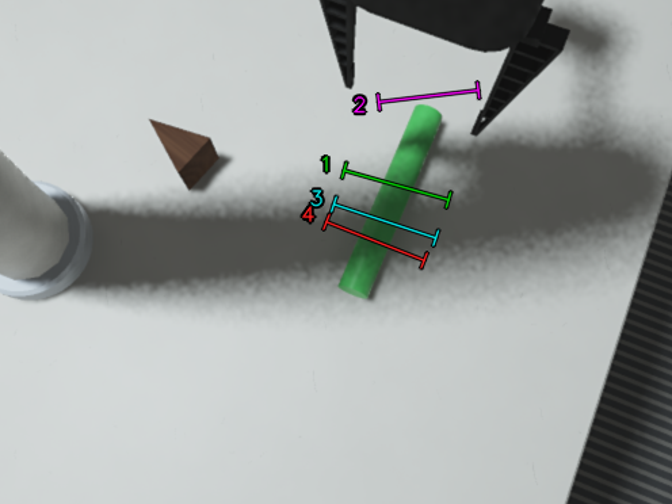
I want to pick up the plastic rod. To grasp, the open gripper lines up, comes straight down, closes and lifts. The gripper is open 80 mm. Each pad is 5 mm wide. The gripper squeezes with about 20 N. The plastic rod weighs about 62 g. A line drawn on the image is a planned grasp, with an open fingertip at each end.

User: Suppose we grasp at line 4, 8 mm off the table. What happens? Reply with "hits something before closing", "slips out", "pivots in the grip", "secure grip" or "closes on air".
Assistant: secure grip
